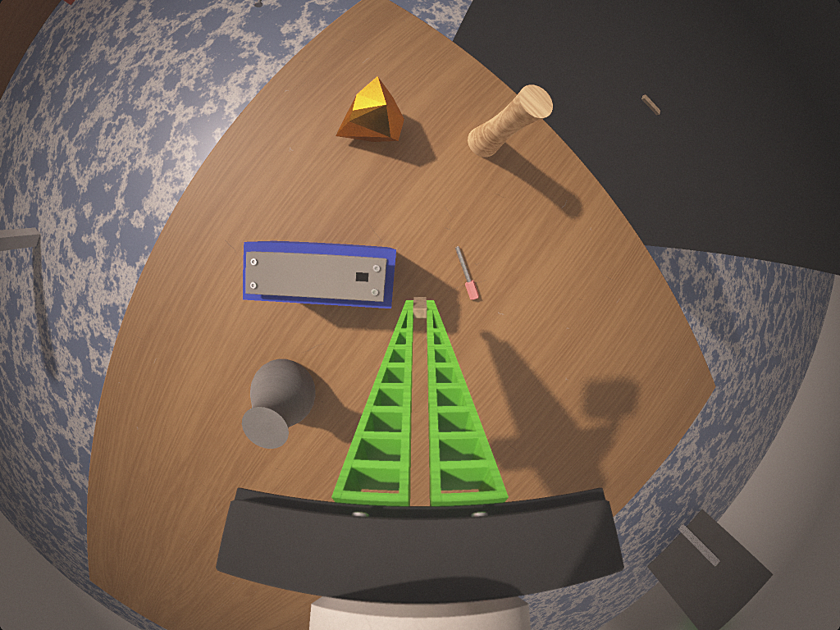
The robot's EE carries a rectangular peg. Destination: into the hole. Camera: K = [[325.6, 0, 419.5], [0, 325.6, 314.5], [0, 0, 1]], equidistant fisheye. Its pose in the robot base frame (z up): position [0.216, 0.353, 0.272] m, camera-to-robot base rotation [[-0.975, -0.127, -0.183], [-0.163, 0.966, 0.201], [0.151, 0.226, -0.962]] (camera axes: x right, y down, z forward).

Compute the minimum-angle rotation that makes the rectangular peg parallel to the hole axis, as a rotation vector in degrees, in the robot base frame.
[3, -8, 0]

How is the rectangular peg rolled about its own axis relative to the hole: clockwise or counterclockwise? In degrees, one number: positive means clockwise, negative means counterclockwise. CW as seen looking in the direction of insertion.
-6

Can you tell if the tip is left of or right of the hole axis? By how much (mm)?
33 mm right

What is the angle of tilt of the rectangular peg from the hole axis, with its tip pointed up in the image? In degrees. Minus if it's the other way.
2

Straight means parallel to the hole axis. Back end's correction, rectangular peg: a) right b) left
a

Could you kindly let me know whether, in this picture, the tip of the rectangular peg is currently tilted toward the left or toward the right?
The tip is tilted toward the right.

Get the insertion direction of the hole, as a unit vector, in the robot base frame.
[0.00, 0.00, -1.00]

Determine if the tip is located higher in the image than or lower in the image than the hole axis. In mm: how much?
15 mm lower

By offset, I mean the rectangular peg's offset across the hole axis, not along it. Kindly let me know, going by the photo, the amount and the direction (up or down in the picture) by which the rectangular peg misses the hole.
Down, 15 mm

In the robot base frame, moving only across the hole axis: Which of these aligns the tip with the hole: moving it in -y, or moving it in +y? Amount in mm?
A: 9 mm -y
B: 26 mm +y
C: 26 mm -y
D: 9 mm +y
A

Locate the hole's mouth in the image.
(362, 277)

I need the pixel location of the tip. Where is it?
(419, 301)

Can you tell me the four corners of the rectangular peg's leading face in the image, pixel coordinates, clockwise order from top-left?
(414, 297), (425, 297), (425, 304), (414, 304)

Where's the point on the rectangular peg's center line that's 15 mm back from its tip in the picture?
(419, 307)

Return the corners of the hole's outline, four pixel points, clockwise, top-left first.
(356, 272), (368, 272), (368, 282), (355, 281)

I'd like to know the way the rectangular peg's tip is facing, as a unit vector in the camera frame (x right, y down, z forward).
[0.00, -0.25, 0.97]

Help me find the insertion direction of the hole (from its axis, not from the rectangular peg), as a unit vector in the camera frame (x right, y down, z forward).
[-0.15, -0.23, 0.96]

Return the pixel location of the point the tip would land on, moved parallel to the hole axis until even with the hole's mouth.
(419, 300)
